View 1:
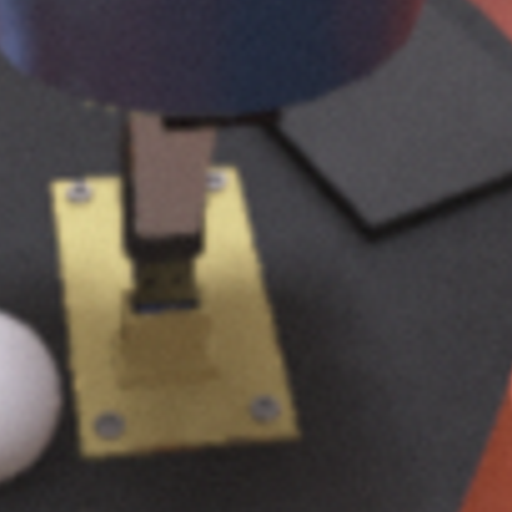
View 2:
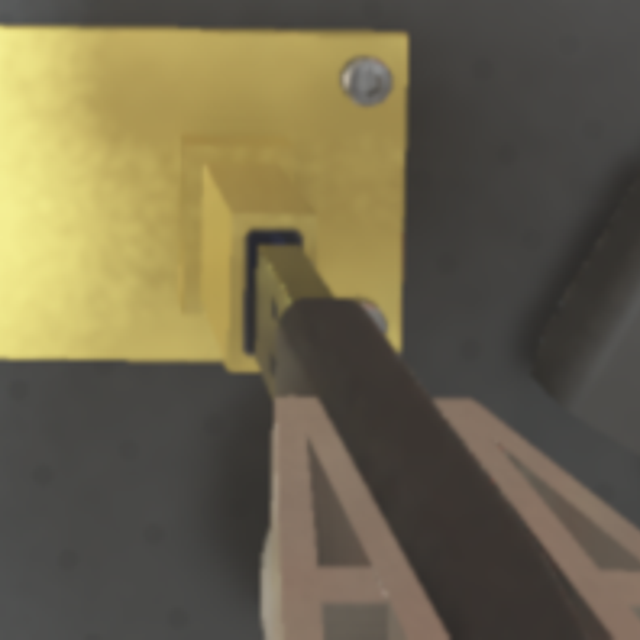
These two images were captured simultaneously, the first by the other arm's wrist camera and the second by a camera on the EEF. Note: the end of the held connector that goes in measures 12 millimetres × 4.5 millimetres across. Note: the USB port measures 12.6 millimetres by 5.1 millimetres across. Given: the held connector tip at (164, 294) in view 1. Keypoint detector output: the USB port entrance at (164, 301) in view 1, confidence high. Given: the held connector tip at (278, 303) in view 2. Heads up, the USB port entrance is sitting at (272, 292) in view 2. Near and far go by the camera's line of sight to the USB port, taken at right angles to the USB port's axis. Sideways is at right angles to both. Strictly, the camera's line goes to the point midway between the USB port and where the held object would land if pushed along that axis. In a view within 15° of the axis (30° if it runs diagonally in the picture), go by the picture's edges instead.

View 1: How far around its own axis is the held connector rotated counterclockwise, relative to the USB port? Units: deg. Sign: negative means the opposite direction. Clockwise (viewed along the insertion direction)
0
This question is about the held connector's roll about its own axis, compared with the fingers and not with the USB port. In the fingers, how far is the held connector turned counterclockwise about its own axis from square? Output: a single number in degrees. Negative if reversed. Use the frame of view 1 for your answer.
0
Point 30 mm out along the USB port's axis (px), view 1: (162, 181)
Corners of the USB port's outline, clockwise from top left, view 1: (130, 295), (194, 289), (198, 307), (133, 314)
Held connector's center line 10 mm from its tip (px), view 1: (163, 256)
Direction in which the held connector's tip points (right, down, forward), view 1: [-0.01, 0.70, 0.71]
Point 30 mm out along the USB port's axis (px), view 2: (408, 544)
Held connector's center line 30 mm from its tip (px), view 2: (423, 569)
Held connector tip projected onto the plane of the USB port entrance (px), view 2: (272, 292)
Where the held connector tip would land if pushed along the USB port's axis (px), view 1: (164, 301)
